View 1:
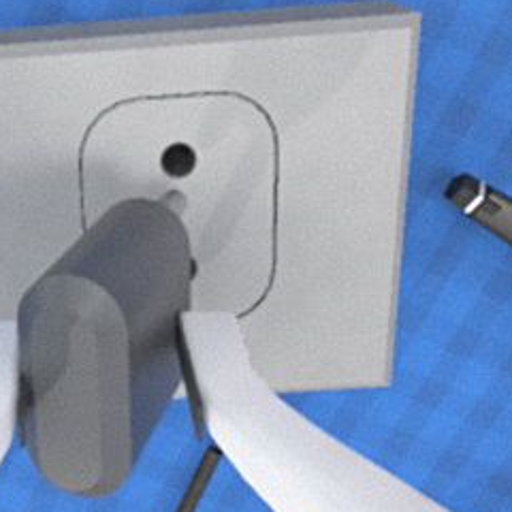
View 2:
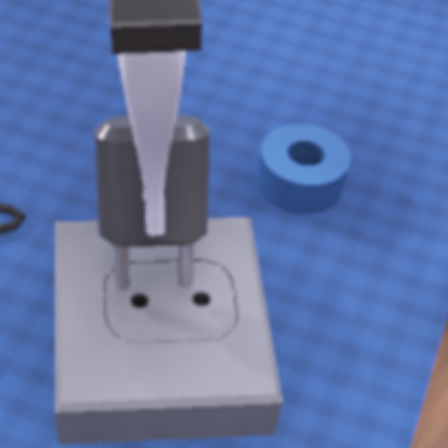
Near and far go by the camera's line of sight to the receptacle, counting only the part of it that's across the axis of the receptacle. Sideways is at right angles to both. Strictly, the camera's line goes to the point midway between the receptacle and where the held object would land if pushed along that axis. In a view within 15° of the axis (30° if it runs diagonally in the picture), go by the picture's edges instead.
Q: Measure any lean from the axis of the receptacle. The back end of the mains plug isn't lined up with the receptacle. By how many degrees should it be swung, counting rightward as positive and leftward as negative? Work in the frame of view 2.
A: +3°
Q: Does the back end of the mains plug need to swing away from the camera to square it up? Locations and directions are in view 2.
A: No
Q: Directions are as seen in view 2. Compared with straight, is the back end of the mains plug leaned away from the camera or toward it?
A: Away from the camera
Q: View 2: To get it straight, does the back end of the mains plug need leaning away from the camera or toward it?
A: Toward the camera
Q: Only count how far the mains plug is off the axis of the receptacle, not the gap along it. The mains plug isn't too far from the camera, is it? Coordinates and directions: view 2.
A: Yes, it is.
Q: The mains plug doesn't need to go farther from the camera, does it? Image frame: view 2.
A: No, it doesn't.
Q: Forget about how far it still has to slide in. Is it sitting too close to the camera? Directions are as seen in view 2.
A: No
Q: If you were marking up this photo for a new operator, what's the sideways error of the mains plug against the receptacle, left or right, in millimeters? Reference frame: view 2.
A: Left, 5.3 mm
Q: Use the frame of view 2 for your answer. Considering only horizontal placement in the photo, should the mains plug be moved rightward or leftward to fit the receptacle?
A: It should be moved rightward.
